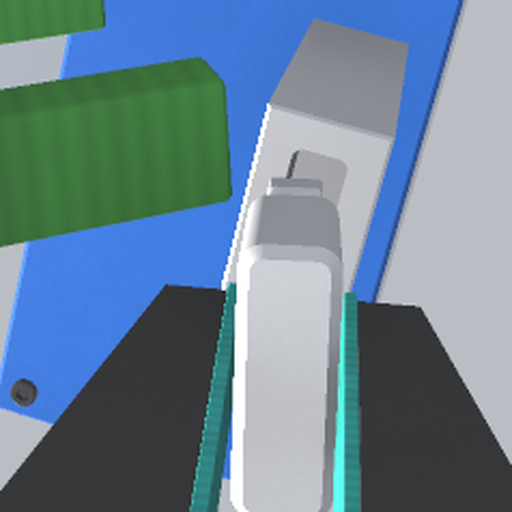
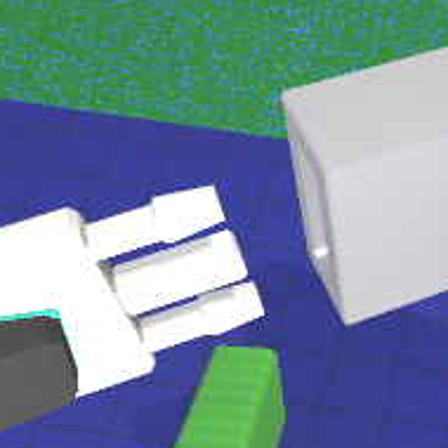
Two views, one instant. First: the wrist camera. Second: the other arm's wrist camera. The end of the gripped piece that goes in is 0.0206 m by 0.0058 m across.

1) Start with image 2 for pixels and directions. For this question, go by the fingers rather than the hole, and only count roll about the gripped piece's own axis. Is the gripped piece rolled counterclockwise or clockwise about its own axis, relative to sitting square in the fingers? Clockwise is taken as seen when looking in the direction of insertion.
counterclockwise
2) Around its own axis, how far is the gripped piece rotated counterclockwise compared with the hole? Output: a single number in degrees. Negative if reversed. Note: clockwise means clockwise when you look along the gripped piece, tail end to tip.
12
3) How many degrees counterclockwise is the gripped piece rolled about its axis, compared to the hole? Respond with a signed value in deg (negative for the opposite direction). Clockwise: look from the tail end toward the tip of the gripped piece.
12
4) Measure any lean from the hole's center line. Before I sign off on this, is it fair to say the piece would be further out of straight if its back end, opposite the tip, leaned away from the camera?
Yes
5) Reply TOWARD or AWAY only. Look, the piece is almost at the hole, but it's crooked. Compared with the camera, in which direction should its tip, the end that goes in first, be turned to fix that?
AWAY
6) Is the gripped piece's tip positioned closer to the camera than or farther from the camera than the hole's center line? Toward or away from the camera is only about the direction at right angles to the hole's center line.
farther
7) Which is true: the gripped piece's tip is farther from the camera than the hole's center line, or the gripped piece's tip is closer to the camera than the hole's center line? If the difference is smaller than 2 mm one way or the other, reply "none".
none
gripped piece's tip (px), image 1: (293, 258)
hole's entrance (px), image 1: (300, 236)
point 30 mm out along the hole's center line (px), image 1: (263, 352)
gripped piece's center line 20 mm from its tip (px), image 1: (289, 326)
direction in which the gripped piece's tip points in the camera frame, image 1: [0.06, -0.16, 0.99]
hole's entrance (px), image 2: (315, 219)
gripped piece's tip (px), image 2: (240, 252)
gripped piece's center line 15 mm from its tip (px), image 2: (132, 287)
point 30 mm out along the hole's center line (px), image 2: (95, 288)
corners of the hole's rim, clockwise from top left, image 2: (296, 141), (315, 176), (331, 287), (314, 254)
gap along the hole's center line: 0.0111 m
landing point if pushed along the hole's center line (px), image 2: (316, 228)
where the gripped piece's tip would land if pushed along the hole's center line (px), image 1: (304, 222)
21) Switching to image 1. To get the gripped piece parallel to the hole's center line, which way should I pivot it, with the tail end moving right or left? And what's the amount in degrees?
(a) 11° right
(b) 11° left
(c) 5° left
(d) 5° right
c
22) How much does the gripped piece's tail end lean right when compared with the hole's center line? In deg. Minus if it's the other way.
5
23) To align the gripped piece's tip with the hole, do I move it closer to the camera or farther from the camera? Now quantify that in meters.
0.0019 m farther
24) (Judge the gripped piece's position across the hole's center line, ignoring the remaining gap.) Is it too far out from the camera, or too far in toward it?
Too far in toward the camera, 1.9 mm.
